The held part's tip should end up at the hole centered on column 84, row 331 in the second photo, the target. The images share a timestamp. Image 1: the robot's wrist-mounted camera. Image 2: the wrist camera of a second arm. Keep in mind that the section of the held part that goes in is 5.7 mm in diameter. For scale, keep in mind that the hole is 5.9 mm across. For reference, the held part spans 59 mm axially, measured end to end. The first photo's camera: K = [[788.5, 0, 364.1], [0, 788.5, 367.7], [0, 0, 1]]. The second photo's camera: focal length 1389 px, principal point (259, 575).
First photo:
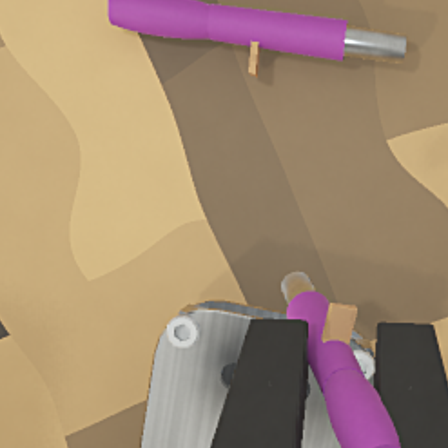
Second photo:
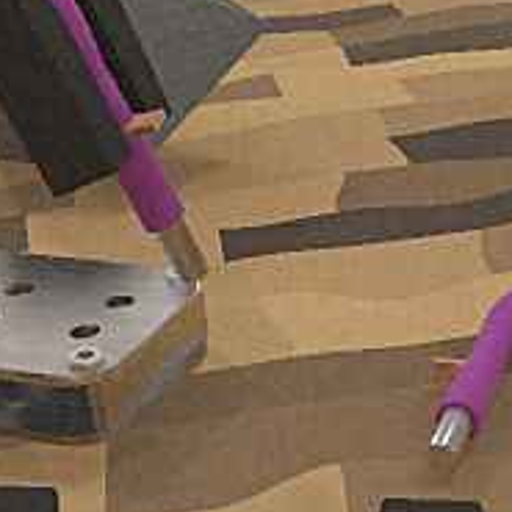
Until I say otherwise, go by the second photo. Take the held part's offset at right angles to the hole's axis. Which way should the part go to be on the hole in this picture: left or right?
left
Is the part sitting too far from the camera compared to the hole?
No
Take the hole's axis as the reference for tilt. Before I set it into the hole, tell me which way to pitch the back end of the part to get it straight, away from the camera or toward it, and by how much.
Away from the camera by 8°
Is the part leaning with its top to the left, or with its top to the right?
Top to the left
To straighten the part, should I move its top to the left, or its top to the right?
Top to the right
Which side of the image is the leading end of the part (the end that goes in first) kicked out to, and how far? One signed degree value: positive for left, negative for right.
-20°
